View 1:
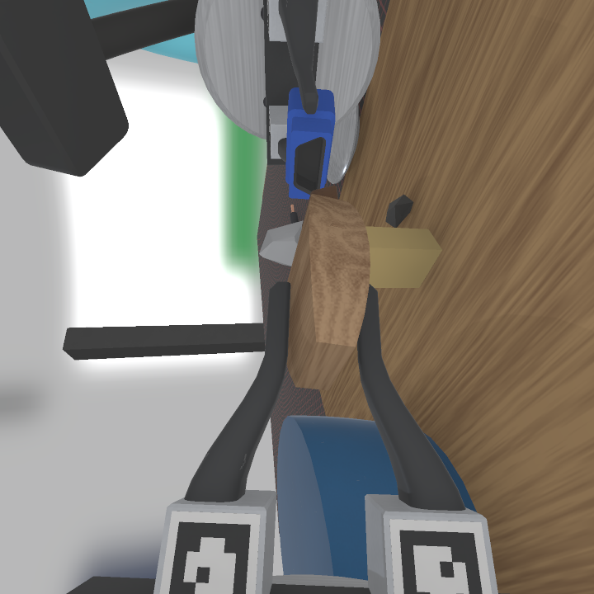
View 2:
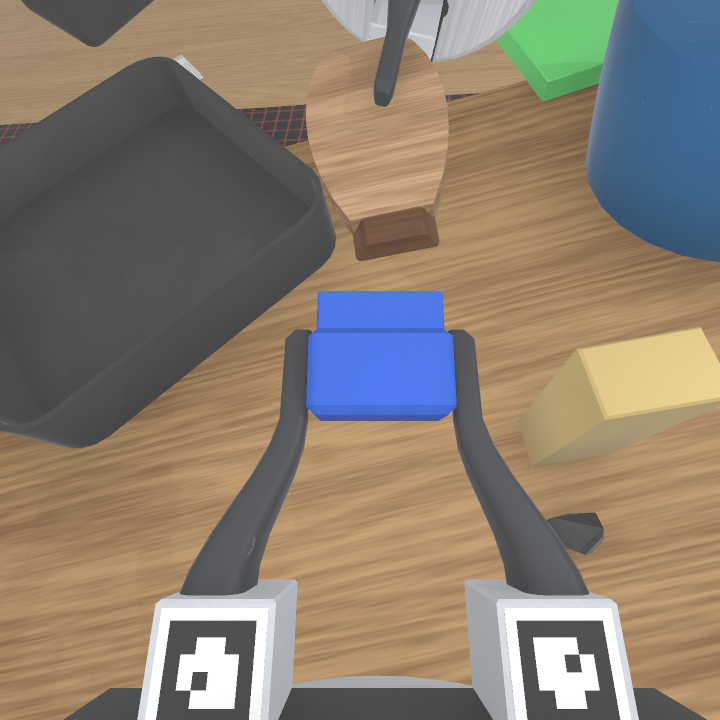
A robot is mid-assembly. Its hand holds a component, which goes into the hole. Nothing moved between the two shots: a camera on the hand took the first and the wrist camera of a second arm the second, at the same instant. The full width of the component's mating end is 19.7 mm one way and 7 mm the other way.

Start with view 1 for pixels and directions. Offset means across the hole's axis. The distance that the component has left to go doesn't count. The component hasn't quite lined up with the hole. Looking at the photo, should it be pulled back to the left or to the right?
It should be pulled back to the left.
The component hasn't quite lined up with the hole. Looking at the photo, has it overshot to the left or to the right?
It has overshot to the right.
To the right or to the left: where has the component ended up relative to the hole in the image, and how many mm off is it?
To the right, 2.7 mm
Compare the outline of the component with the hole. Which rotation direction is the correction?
Counterclockwise
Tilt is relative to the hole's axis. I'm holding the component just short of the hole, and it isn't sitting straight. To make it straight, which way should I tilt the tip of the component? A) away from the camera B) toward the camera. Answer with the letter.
B
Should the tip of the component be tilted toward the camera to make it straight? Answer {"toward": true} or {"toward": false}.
{"toward": true}
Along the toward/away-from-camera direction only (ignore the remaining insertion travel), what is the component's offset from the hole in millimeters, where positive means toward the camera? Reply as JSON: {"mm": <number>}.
{"mm": -4.5}
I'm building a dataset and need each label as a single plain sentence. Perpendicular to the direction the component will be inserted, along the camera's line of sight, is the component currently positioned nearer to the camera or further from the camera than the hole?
It is positioned further from the camera.
